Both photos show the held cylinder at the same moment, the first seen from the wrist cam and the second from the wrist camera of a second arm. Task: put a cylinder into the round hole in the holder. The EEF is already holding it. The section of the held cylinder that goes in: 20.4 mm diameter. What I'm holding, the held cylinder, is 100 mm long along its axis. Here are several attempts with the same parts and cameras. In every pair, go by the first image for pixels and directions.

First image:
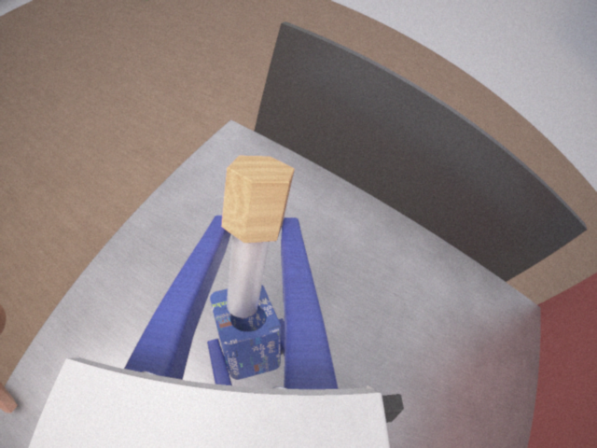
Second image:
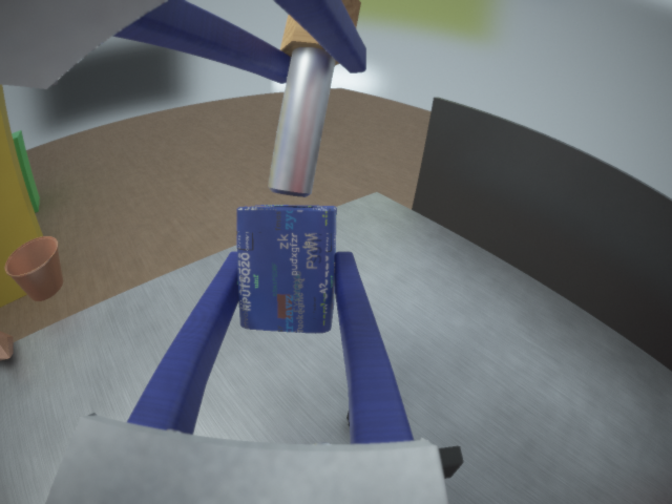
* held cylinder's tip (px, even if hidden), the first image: [241, 307]

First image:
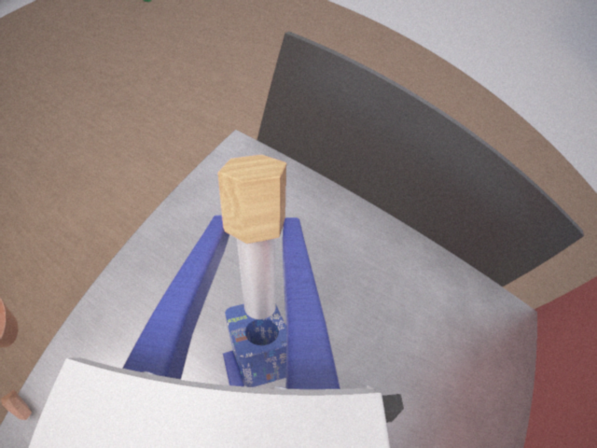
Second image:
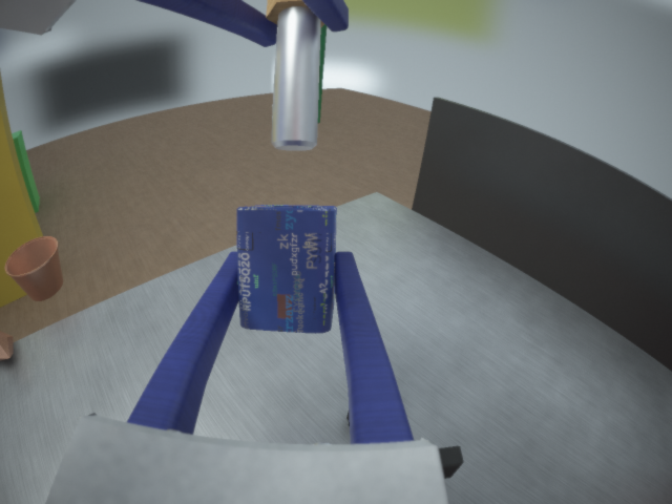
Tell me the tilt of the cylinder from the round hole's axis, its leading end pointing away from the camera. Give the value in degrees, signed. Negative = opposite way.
0
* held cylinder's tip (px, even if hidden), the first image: [260, 309]

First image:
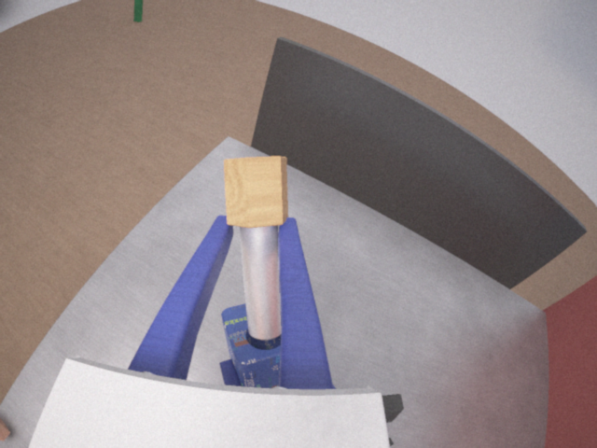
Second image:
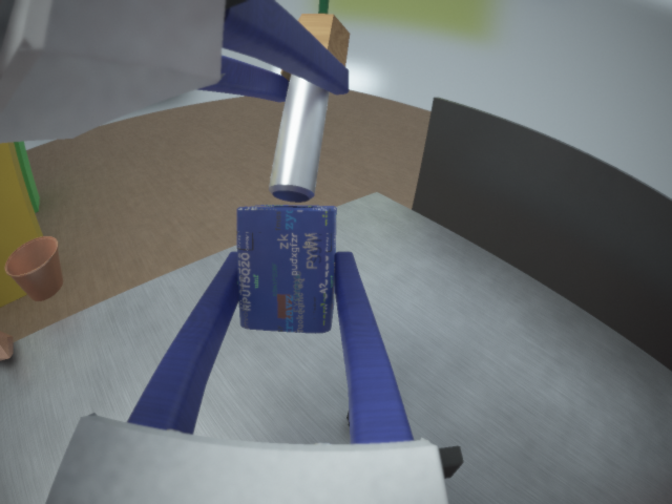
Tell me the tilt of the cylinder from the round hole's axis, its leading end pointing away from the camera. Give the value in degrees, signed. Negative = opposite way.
-19
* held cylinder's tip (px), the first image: [266, 332]

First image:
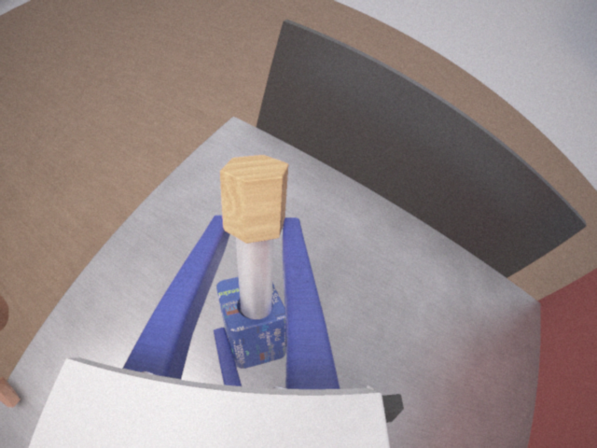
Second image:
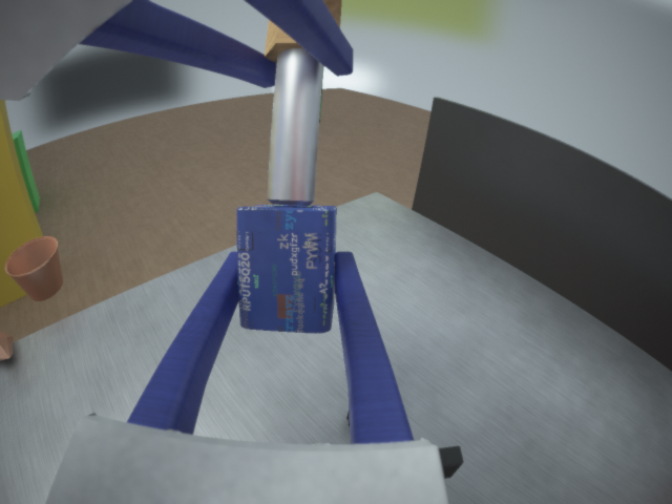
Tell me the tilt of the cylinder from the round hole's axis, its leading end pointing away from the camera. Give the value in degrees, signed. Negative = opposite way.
0
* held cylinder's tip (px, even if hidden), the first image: [256, 309]

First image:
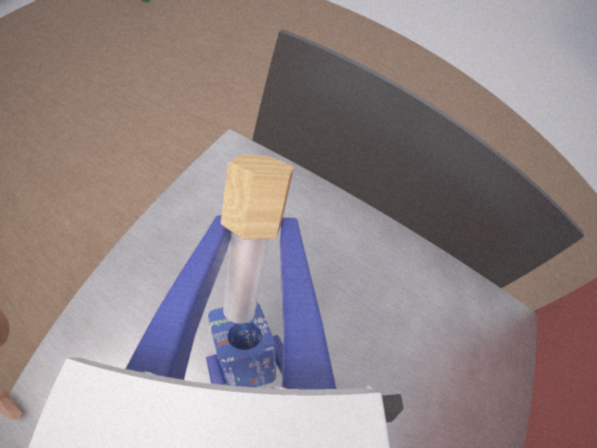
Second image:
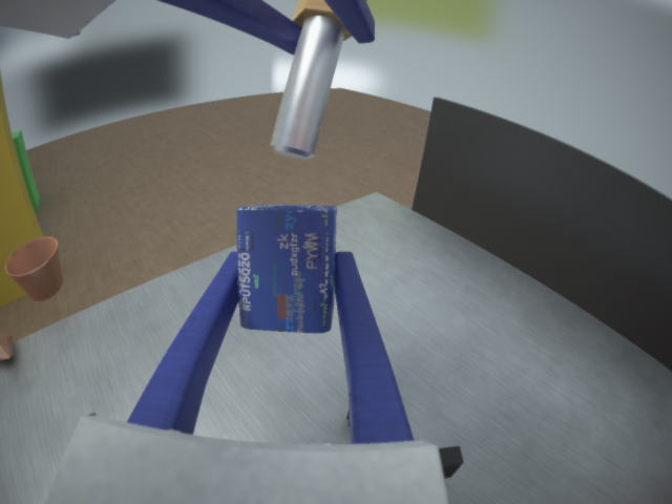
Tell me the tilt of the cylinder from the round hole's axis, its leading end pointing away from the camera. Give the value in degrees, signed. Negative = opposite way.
-3
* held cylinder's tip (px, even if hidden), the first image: [238, 313]
